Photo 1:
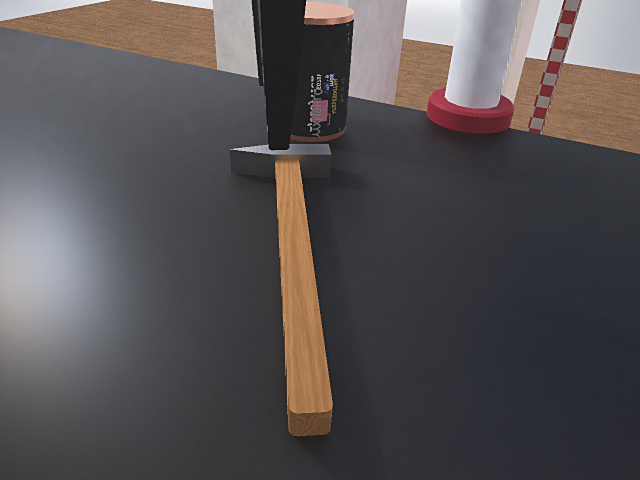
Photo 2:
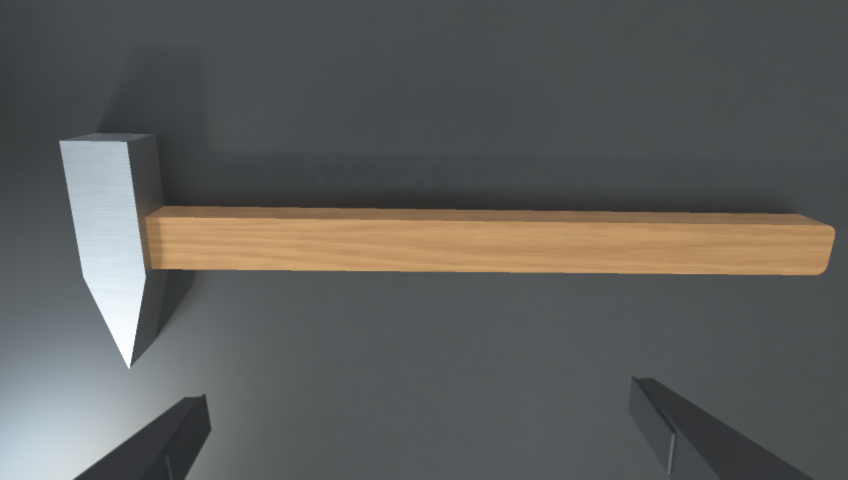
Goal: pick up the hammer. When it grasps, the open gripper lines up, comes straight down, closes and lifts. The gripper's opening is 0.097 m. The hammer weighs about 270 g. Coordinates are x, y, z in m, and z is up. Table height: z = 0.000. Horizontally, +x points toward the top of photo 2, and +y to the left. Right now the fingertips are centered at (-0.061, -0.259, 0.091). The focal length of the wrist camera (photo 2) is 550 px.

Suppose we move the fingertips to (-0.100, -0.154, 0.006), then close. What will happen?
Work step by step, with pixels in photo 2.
Open fingertips: (28, 373) and (275, 363)
Their height above the table: 0.006 m
Way in: clear.
Between the pads: nothing. They close 0.004 m to the side of it.
Answer: The fingers miss it, and close on air.

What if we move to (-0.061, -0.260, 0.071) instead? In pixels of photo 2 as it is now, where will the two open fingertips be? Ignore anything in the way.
(242, 366) and (608, 351)

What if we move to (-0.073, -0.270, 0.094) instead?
(261, 465) and (676, 447)

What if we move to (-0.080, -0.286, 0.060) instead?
(345, 405) and (672, 392)

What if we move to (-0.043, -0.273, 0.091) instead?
(264, 342) and (700, 325)

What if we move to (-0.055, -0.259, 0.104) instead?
(184, 426) and (656, 406)

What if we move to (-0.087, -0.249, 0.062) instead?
(221, 430) and (549, 416)

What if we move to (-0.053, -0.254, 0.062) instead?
(227, 326) and (578, 313)
